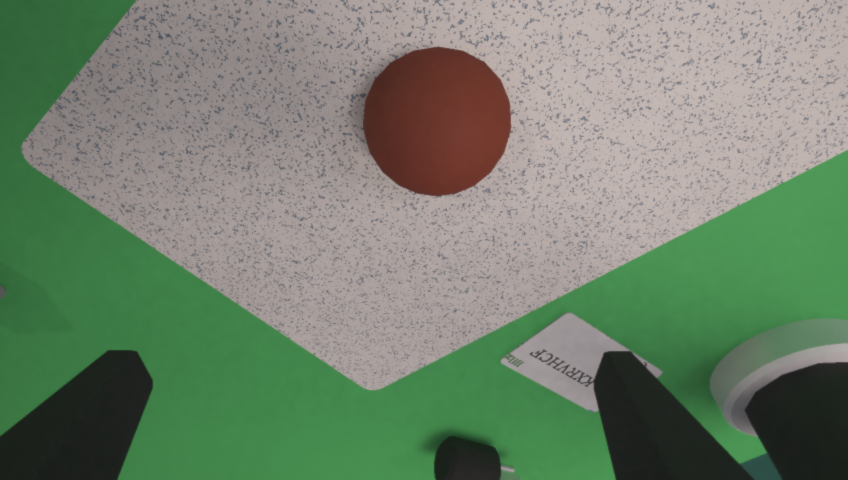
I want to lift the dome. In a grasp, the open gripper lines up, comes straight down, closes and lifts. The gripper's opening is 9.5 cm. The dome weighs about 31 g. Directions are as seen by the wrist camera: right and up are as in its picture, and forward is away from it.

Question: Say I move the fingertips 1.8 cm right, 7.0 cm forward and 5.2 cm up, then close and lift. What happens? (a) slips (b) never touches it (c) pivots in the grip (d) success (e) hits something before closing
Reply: b

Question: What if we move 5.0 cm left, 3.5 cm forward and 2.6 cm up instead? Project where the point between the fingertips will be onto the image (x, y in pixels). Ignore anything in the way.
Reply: (205, 243)

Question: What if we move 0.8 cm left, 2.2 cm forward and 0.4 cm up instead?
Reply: (349, 329)

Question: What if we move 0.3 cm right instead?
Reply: (387, 366)

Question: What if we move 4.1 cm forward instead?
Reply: (387, 330)

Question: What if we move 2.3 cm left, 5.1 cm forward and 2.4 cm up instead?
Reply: (314, 247)

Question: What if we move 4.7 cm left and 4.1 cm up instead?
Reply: (147, 169)

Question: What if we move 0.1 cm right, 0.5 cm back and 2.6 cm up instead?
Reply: (374, 244)

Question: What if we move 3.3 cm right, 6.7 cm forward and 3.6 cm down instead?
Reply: (488, 419)
